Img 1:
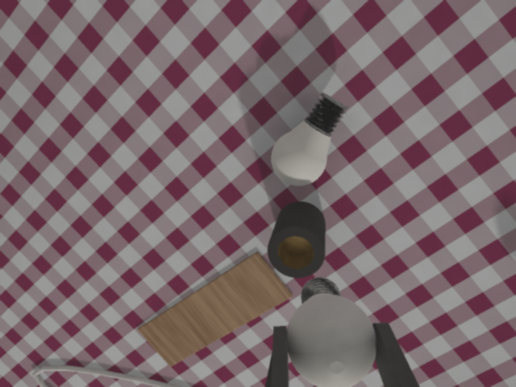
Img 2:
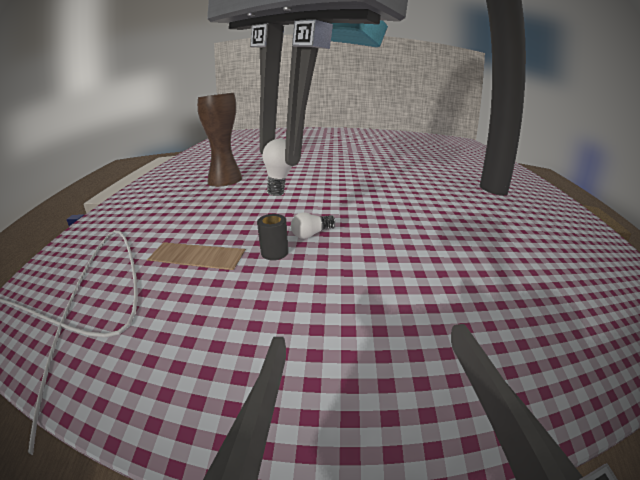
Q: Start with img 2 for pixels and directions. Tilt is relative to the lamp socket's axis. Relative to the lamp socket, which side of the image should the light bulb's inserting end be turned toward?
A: Right

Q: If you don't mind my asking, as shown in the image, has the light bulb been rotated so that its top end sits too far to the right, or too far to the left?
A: Its top end sits 9.7° too far to the right.

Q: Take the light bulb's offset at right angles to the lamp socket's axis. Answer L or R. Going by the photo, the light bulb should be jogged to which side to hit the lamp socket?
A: L

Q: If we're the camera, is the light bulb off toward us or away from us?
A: toward us

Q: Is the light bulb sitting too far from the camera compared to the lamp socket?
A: No

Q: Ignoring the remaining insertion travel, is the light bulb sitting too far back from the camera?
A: No.
